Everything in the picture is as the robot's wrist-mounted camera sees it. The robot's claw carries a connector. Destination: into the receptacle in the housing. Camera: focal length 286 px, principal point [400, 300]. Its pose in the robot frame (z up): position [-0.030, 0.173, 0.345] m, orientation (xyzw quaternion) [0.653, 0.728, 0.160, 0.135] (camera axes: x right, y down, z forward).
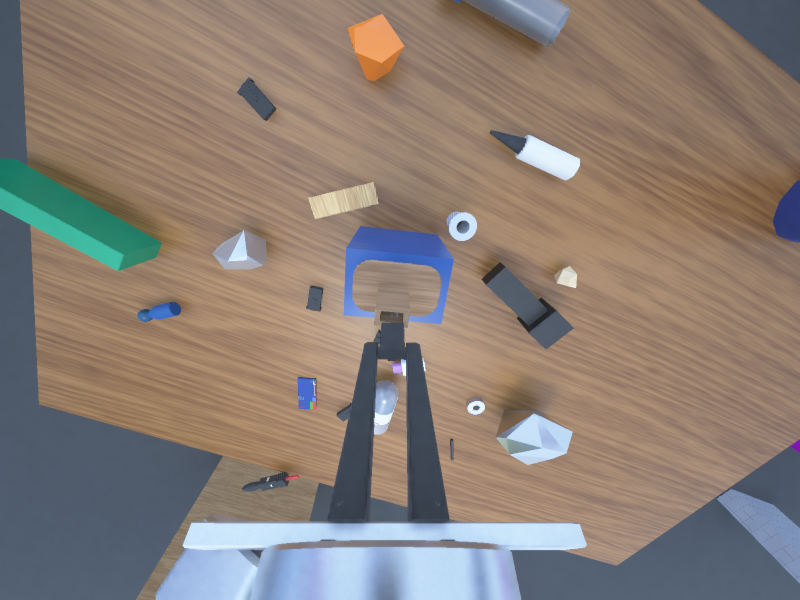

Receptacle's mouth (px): [391, 317]
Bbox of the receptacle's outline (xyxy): [379, 310, 404, 323]
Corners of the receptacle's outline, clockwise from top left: [380, 310], [404, 313], [402, 323], [379, 321]
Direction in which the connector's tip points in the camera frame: [-0.01, -0.50, 0.87]
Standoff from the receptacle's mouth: 4 mm
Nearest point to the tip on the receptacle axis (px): [391, 320]
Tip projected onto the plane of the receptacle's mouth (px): [392, 323]
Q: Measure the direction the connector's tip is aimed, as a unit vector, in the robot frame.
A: [-0.10, -0.01, -1.00]
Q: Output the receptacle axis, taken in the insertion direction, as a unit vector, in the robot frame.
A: [0.00, 0.00, -1.00]
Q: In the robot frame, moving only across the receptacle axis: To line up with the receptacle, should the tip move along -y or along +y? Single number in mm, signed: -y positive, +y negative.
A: 1
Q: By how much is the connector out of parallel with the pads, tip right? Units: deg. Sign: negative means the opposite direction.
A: 0
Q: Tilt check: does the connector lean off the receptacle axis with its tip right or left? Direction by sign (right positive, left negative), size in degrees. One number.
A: 0
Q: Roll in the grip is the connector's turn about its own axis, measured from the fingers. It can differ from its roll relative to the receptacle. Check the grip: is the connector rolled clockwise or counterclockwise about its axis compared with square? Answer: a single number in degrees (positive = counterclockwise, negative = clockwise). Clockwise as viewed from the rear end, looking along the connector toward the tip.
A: 0
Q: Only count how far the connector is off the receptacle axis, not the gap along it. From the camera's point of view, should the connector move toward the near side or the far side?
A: Toward the near side.
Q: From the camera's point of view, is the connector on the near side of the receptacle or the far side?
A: The far side.
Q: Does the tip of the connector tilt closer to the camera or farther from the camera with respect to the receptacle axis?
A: Closer
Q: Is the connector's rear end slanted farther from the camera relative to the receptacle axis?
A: Yes
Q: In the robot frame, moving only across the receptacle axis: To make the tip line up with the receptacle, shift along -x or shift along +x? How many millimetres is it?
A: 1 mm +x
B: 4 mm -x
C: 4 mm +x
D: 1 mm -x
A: B
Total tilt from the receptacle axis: 6 deg
